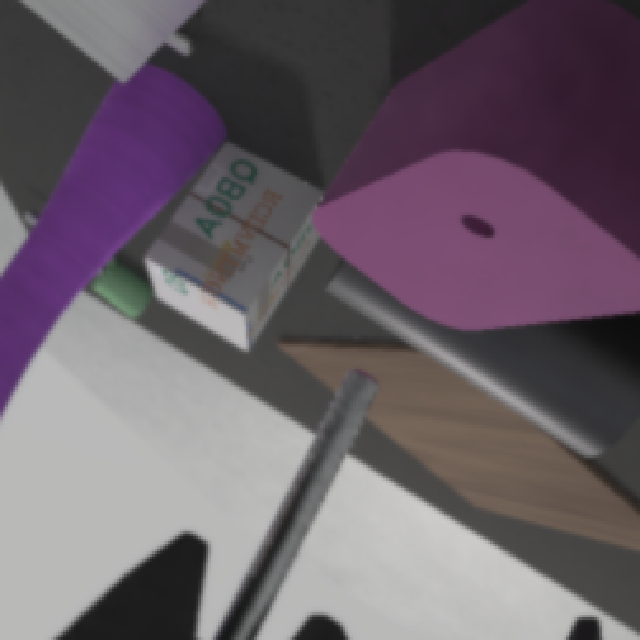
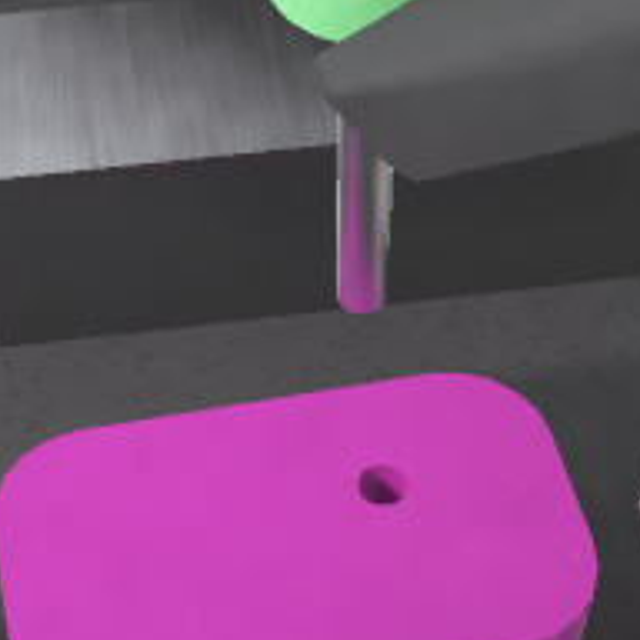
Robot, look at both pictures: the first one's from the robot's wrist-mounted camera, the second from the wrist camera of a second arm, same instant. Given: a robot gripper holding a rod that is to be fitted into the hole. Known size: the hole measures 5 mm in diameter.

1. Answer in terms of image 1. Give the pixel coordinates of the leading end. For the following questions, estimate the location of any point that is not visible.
x=365, y=375
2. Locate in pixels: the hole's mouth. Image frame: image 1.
x=477, y=226
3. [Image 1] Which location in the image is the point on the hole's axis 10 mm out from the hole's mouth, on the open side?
x=444, y=285
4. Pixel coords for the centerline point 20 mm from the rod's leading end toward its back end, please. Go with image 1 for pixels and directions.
x=293, y=520
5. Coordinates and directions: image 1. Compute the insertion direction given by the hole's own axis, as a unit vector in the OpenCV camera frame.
[0.55, -0.76, 0.36]
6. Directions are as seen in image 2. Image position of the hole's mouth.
x=382, y=484
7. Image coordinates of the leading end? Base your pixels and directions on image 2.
x=361, y=297
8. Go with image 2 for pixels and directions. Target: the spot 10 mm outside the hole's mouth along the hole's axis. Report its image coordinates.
x=388, y=421
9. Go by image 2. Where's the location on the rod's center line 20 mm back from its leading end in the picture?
x=365, y=142
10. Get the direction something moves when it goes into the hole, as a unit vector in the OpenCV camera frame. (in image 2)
[0.01, 0.61, 0.79]
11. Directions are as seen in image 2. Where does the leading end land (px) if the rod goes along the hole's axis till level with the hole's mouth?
x=350, y=472
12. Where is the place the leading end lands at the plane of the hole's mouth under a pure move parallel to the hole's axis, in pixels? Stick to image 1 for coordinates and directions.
x=454, y=220
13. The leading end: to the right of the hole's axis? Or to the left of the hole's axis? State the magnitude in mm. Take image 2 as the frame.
3.2 mm left
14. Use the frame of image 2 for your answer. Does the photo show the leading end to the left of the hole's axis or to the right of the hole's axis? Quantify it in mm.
3.2 mm left
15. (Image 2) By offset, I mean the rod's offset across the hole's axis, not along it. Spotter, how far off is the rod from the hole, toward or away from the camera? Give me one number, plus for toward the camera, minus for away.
-1.3 mm
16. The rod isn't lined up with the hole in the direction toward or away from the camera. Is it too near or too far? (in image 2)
Too far
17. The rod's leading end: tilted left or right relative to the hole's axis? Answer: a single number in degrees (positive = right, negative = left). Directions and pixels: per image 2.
1
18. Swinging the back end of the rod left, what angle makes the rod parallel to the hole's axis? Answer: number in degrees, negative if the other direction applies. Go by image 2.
-1
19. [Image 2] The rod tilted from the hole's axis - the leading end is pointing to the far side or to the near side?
far side
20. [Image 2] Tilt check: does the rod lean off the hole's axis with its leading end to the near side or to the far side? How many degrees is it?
5 degrees to the far side
